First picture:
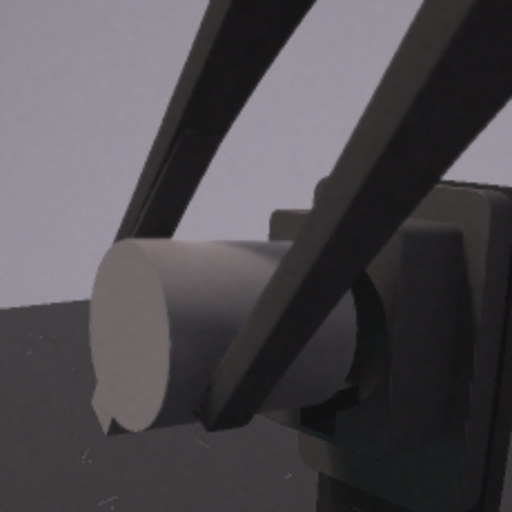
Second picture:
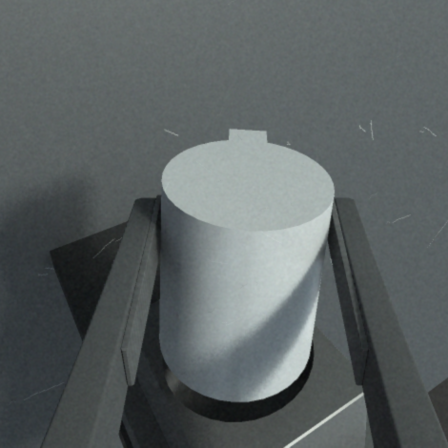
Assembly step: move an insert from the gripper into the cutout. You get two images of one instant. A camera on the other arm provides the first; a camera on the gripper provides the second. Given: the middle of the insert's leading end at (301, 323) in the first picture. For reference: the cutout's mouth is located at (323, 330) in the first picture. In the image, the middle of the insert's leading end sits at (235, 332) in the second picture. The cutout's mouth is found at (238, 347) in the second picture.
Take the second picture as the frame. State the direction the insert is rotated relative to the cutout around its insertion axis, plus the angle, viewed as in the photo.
clockwise, 32°
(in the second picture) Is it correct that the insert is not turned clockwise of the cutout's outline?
No
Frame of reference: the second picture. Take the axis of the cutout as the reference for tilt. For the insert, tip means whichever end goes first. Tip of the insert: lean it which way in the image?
Right
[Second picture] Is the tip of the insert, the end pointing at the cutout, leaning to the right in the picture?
No
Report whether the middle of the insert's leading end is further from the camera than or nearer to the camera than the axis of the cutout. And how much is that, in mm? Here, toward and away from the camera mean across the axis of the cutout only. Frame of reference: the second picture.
nearer, 3.5 mm
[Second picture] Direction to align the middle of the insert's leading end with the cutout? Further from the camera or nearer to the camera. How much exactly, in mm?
further, 3.5 mm
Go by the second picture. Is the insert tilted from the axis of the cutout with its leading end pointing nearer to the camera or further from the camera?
nearer
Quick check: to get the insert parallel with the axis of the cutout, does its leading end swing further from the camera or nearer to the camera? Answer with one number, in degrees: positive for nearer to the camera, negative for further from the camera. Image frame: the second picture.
-2
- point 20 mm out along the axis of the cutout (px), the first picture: (261, 340)
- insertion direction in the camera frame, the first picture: [0.64, -0.14, 0.75]
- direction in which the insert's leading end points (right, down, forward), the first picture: [0.73, -0.09, 0.68]
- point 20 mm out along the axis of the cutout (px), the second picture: (233, 289)
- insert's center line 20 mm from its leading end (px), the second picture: (240, 267)
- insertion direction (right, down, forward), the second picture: [0.05, 0.92, 0.39]
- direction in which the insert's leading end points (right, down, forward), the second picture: [-0.07, 0.93, 0.35]
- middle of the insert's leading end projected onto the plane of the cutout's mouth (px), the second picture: (237, 359)
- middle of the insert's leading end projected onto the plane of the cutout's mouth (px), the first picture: (329, 319)
